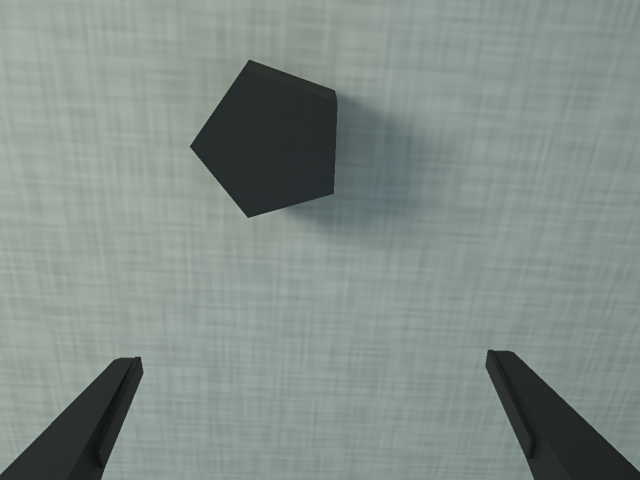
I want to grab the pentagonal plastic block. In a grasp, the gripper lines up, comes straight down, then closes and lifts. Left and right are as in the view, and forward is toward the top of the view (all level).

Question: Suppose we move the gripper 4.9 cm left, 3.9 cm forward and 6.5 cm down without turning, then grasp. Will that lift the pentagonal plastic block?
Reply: No.
